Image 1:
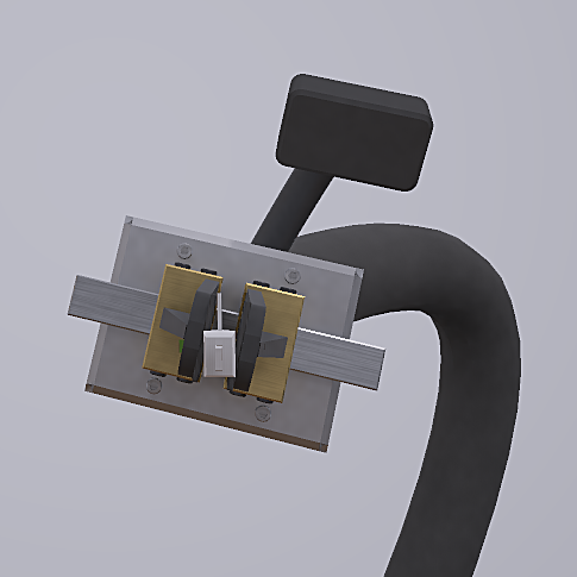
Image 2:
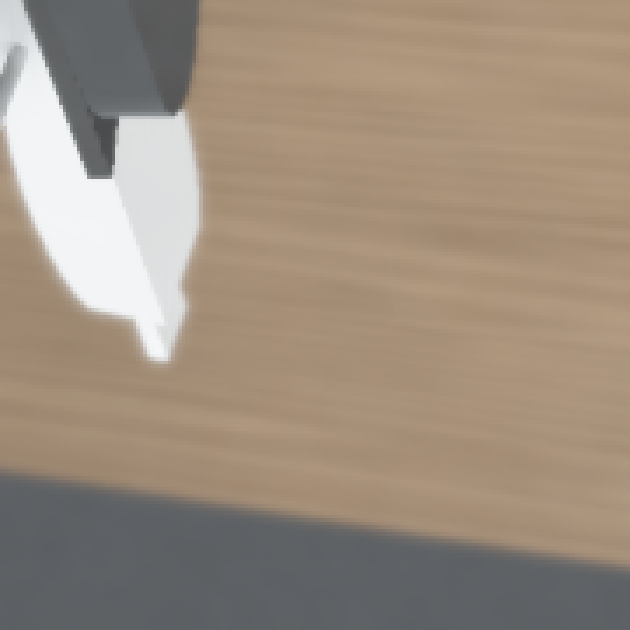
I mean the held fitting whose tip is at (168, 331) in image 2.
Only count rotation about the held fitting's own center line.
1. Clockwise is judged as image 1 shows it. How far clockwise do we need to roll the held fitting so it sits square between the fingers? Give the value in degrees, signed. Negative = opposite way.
14

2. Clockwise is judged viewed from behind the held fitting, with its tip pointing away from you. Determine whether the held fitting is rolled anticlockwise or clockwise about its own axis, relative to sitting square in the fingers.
clockwise
